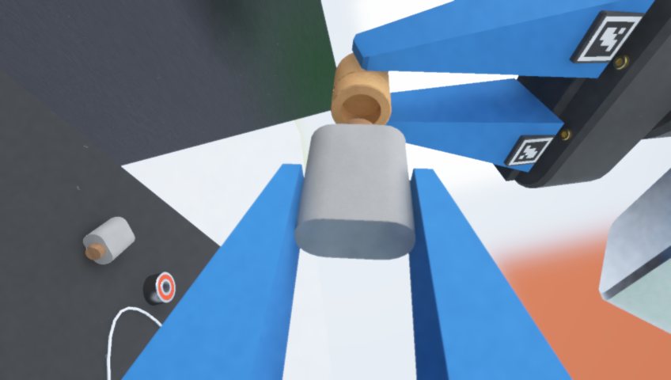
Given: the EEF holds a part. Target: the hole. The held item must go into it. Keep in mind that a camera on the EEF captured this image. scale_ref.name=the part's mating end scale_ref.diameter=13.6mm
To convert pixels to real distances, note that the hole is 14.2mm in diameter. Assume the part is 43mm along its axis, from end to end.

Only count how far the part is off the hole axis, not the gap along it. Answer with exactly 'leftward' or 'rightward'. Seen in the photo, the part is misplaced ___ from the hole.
leftward
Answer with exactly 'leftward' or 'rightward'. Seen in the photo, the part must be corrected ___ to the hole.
rightward
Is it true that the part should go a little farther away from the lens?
No
